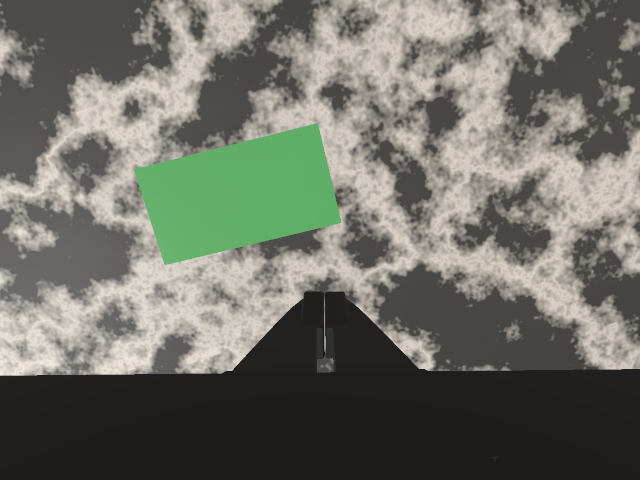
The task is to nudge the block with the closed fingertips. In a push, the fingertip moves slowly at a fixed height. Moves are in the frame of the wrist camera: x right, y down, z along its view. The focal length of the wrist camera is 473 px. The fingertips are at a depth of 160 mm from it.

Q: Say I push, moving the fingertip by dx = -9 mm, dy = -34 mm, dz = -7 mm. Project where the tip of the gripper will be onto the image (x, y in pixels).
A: (296, 202)

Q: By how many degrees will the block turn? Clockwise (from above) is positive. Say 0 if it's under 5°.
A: -21

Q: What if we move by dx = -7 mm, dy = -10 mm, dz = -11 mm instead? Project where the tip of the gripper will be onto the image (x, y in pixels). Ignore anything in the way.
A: (302, 277)

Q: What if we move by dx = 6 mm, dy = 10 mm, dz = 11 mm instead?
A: (341, 327)

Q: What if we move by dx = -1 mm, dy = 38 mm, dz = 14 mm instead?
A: (320, 403)
